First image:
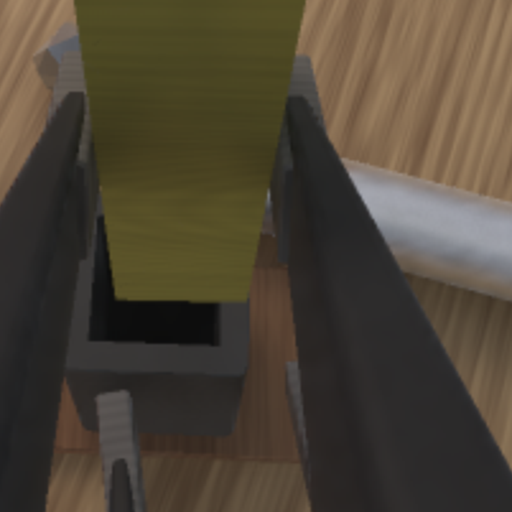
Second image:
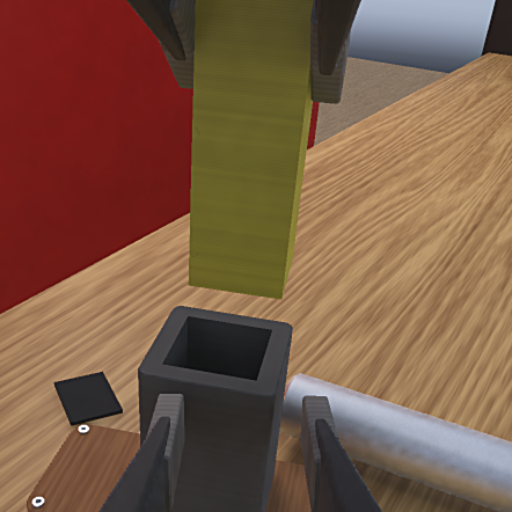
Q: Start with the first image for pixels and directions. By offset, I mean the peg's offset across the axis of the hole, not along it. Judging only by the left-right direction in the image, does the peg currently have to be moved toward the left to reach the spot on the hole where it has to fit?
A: Yes
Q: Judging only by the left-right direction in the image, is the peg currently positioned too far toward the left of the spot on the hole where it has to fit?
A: No
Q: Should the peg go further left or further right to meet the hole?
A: left
